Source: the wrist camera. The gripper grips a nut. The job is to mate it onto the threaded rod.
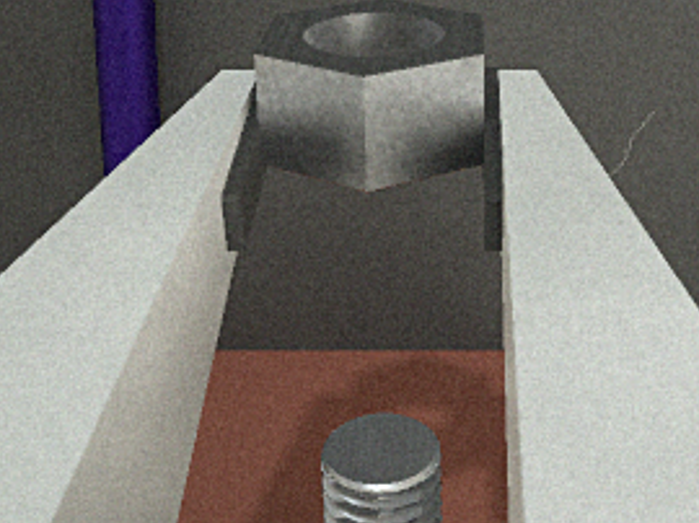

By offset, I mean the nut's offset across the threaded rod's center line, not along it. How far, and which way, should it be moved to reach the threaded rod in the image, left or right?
1 mm left
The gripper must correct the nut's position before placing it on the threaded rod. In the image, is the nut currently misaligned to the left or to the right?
To the right
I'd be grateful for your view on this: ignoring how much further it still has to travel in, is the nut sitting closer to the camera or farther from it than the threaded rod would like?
farther
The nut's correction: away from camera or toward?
Toward the camera.
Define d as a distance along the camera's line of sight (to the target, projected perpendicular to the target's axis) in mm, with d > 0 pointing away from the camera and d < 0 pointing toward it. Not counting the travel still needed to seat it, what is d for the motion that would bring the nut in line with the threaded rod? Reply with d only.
-4
